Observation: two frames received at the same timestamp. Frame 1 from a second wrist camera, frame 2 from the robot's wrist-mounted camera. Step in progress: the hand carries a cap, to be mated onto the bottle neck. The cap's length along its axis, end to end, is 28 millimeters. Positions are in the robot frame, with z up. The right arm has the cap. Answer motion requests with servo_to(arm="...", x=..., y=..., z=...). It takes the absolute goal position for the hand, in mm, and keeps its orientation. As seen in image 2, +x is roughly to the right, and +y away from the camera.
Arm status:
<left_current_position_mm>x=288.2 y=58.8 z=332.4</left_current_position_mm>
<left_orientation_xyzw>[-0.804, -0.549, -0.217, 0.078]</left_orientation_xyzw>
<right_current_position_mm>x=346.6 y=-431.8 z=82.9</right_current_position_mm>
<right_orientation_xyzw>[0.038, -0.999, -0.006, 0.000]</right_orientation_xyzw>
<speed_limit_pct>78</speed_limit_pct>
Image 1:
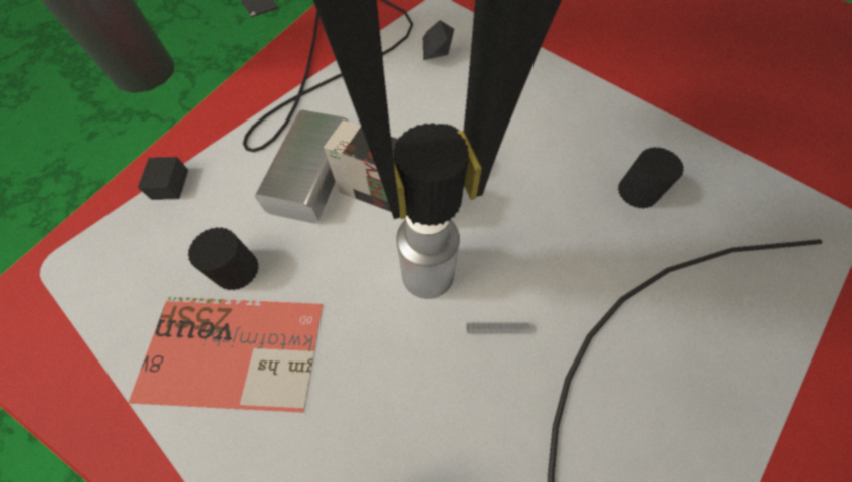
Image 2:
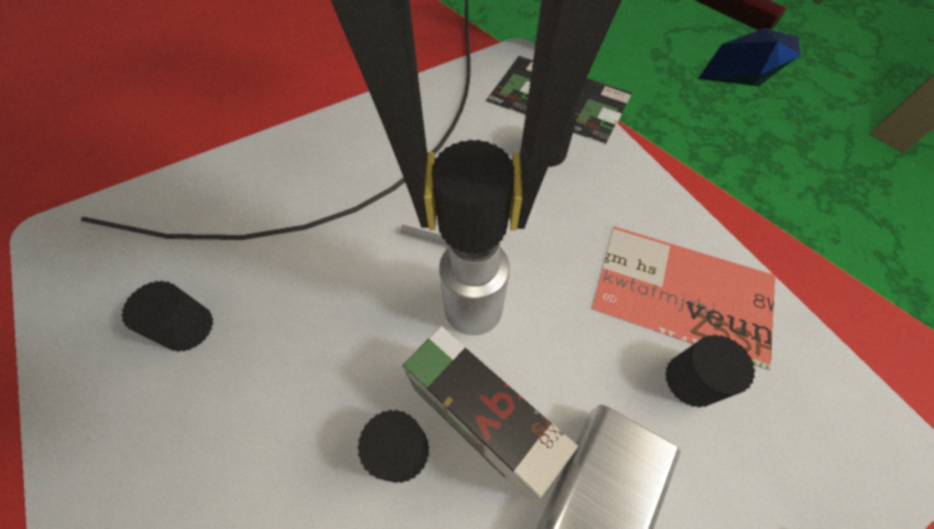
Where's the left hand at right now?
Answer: x=288.2 y=58.8 z=332.4
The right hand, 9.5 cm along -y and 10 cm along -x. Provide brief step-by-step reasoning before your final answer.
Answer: Now at x=346.6 y=-431.8 z=82.9
Move by x=-100.0 y=-95.0 z=0.0
x: 346.6 - 100.0 = 246.6
y: -431.8 - 95.0 = -526.8
z: 82.9 + 0.0 = 82.9
=> servo_to(arm="right", x=246.6, y=-526.8, z=82.9)
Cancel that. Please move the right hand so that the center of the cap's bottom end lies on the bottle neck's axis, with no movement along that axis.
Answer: servo_to(arm="right", x=347.5, y=-431.7, z=82.9)
